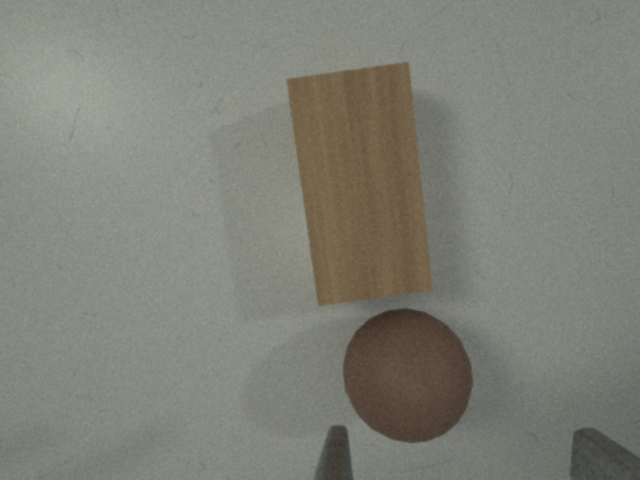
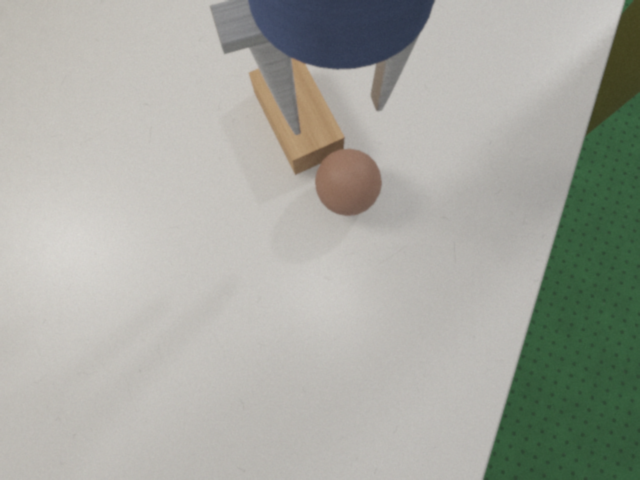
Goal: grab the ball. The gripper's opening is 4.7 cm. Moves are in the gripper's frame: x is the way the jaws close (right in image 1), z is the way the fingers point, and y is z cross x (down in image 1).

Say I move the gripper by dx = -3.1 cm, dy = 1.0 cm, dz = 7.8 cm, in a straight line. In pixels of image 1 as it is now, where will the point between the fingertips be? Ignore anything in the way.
[314, 350]

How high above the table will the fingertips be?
2.2 cm

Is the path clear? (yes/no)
no
